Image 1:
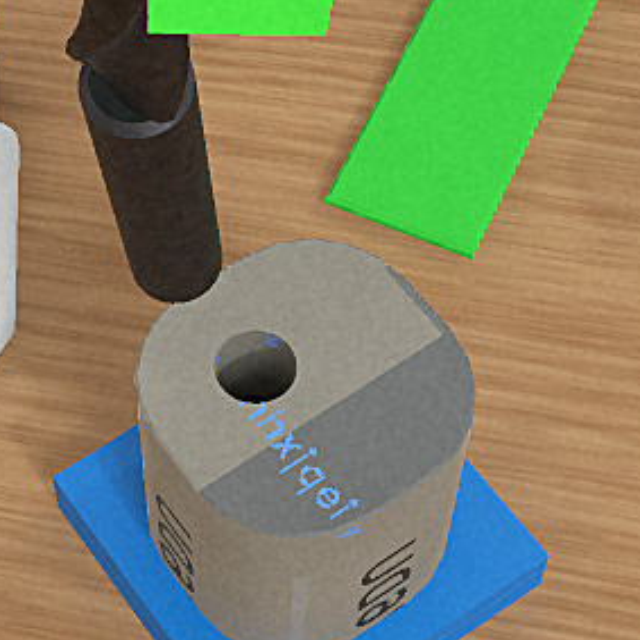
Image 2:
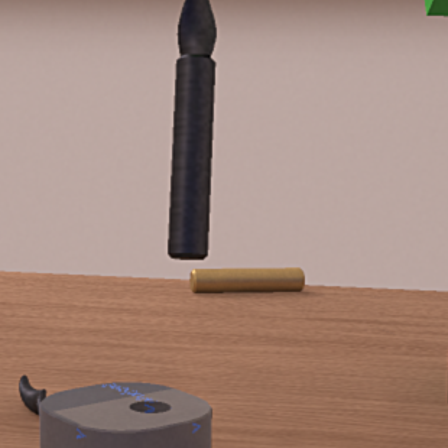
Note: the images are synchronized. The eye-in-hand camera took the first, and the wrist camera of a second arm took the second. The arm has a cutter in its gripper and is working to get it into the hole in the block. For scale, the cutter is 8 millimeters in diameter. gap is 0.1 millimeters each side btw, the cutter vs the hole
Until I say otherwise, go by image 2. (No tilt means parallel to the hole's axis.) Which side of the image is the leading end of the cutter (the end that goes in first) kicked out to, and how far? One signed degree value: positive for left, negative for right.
1.6°

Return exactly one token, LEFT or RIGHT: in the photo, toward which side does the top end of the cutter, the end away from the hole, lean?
RIGHT

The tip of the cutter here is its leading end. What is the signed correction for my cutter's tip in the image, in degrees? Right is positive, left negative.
1.6°

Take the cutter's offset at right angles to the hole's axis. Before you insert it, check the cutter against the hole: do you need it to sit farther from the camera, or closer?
Closer

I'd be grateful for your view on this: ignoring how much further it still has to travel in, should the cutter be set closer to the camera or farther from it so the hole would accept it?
closer

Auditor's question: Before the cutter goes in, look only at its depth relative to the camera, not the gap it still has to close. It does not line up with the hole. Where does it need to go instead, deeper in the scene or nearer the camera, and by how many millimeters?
Nearer the camera, 5.3 mm

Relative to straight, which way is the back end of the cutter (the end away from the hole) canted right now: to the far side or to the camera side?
Far side

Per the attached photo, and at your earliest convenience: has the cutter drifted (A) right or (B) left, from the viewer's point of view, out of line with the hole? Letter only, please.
A

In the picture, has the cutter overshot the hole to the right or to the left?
It has overshot to the right.

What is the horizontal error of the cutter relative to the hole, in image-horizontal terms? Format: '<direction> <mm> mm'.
right 6.8 mm
